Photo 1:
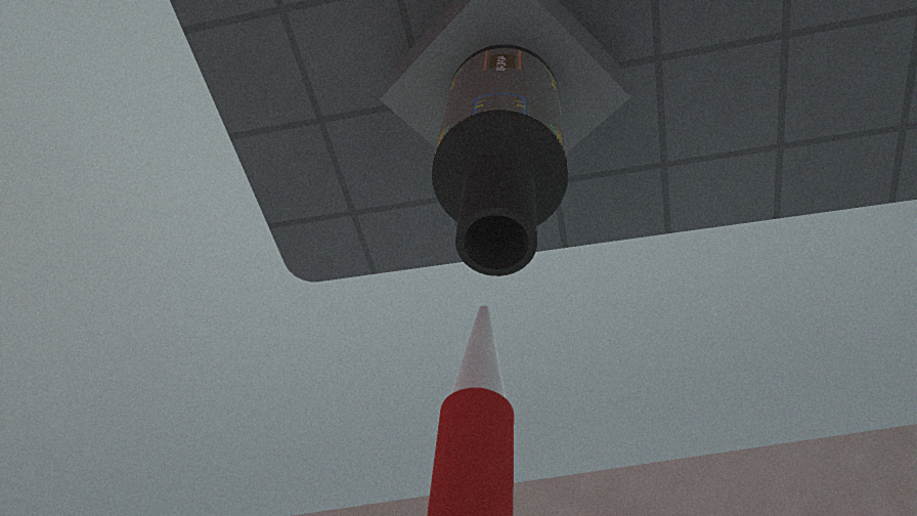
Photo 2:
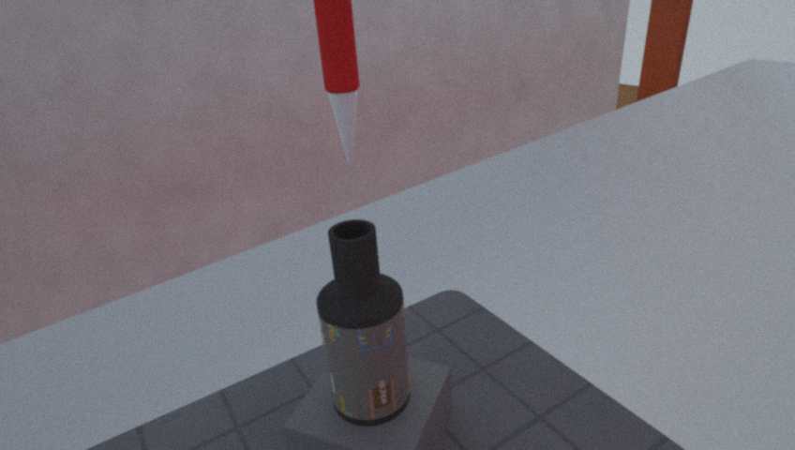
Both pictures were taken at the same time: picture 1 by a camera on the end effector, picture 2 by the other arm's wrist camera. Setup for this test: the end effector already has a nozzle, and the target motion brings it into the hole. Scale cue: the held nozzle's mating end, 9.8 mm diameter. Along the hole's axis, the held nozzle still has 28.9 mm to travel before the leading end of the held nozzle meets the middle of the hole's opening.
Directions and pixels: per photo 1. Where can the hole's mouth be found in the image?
(496, 243)
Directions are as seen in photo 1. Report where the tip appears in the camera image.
(484, 309)
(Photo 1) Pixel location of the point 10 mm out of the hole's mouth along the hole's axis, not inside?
(494, 268)
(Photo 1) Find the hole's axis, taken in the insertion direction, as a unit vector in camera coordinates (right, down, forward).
[0.07, -0.57, 0.82]
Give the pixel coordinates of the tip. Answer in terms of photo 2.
(350, 162)
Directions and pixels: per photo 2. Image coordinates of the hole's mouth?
(351, 230)
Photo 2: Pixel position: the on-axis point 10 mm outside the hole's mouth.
(349, 206)
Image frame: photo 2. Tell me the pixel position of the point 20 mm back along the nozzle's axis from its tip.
(344, 106)
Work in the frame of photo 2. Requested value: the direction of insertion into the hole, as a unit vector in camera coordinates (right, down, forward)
[0.06, 0.89, 0.45]
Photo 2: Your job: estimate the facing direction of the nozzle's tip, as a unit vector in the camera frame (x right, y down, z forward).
[0.06, 0.89, 0.45]
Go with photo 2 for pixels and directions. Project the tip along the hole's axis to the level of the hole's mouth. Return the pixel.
(358, 233)
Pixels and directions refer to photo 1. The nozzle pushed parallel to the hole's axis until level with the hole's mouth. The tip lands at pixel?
(489, 228)
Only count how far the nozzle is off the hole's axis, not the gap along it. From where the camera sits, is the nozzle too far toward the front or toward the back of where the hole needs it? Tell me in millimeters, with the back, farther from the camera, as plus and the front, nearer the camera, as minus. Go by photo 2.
-3.4 mm
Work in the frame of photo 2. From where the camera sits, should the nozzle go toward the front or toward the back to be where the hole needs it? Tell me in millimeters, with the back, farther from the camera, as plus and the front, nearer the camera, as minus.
+3.4 mm
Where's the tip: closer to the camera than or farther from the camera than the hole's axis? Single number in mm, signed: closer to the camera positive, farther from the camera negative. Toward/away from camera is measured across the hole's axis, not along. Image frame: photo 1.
3.9
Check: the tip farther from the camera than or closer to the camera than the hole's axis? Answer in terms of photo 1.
closer
